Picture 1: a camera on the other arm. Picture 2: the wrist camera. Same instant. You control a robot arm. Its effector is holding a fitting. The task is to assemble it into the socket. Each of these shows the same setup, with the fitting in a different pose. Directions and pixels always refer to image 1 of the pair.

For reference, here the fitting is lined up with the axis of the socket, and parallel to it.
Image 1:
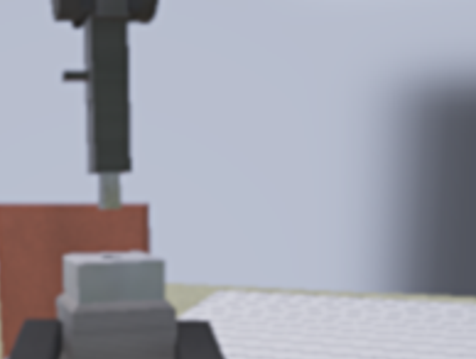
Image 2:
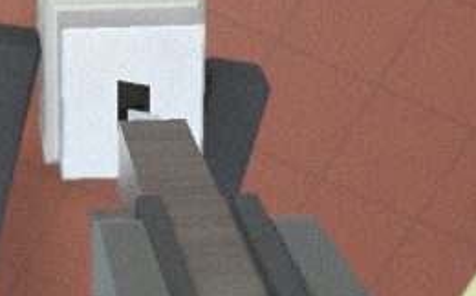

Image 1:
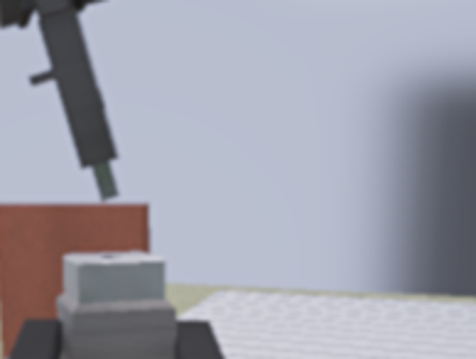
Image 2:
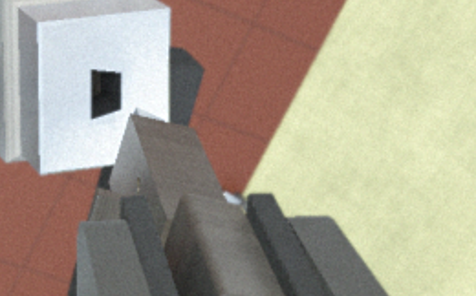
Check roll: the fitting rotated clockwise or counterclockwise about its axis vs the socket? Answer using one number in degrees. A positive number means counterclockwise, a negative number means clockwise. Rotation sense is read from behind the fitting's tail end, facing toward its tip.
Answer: -15.7
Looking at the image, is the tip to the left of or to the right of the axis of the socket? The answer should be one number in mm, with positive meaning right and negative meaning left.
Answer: 0.2
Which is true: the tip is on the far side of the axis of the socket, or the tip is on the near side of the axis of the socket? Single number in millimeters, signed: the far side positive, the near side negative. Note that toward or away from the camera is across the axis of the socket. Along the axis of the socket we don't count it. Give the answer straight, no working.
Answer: -1.1
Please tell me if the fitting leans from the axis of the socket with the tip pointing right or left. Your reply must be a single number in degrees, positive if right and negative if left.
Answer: 14.9
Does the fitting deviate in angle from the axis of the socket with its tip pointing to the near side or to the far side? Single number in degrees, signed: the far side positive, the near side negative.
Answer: 4.0
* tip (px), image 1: [111, 198]
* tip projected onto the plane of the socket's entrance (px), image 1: [112, 256]

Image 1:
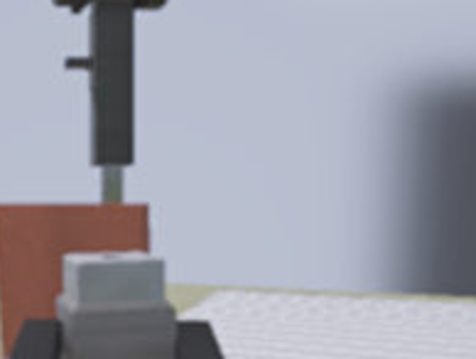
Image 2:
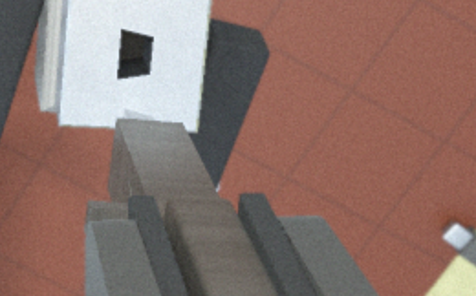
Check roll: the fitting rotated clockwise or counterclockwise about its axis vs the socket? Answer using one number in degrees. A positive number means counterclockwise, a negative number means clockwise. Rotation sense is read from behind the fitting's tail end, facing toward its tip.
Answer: -2.3
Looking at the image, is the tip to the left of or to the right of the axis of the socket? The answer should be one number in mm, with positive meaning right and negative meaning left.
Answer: 0.4
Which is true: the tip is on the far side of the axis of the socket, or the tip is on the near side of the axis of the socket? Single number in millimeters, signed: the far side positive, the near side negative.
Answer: -6.0
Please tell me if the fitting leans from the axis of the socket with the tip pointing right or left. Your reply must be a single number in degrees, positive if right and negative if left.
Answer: -1.1
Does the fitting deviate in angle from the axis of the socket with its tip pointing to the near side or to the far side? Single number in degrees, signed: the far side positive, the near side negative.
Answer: -0.5
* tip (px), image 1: [112, 203]
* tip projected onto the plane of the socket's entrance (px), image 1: [113, 258]

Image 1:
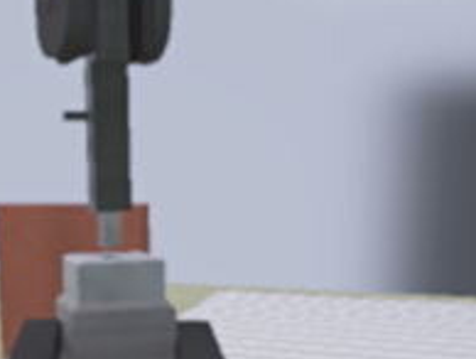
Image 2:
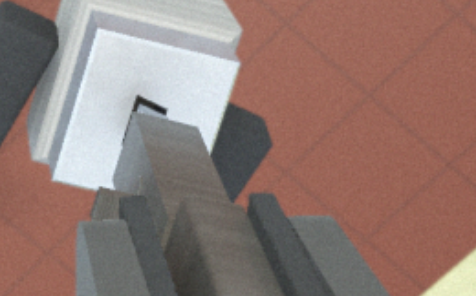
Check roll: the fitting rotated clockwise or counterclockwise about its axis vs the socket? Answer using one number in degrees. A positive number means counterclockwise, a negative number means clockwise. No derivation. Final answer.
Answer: 0.0
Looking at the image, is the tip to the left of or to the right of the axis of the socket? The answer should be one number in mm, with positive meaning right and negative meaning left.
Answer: -0.1
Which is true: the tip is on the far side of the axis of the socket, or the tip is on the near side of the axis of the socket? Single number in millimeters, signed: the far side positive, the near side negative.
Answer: -0.1
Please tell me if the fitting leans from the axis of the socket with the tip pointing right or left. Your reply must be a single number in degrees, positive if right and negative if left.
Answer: 0.1
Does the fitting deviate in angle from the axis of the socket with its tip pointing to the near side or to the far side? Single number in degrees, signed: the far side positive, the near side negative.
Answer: 0.3
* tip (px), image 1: [110, 246]
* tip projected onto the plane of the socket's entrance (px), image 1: [111, 256]

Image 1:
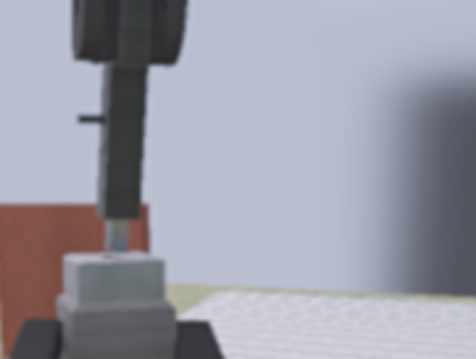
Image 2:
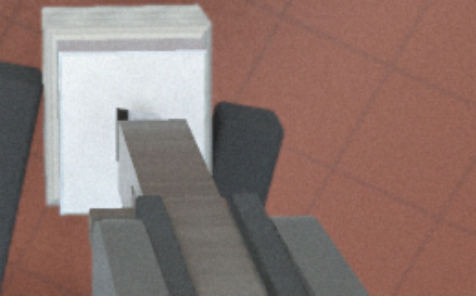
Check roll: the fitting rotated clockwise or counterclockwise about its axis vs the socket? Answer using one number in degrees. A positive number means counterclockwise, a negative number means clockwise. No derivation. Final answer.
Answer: 0.0
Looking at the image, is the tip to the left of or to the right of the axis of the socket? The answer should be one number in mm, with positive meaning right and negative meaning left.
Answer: 0.9
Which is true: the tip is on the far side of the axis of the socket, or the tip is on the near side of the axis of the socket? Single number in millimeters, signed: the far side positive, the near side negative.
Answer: 0.7
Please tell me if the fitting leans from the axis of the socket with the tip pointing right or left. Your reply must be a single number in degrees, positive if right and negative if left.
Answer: -4.2
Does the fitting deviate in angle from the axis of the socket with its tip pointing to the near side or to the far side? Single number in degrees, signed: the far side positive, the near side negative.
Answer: 6.3
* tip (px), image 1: [116, 251]
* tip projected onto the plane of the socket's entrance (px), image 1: [116, 256]

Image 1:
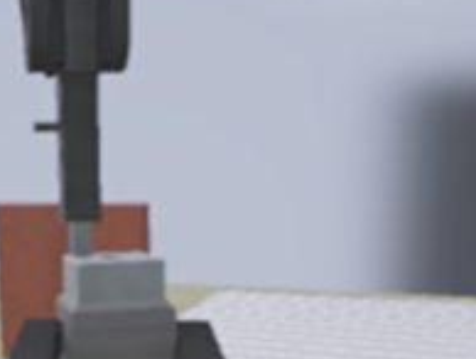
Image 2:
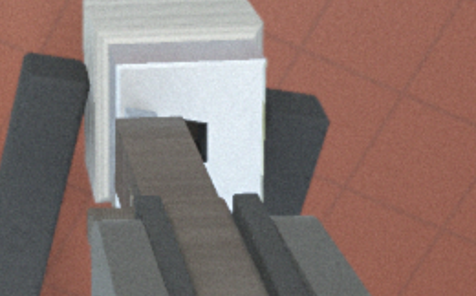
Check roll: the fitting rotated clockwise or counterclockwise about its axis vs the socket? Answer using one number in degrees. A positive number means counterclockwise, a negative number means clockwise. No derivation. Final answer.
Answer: -0.4
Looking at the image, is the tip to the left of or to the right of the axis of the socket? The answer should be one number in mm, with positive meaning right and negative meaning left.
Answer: -6.0
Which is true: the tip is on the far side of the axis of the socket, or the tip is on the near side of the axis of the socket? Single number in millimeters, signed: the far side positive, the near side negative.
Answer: 0.9
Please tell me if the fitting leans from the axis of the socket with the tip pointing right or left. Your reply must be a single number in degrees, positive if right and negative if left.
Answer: -0.4
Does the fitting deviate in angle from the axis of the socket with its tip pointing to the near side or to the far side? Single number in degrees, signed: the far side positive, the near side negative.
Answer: 0.3
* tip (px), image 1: [81, 256]
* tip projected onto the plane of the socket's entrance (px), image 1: [81, 257]
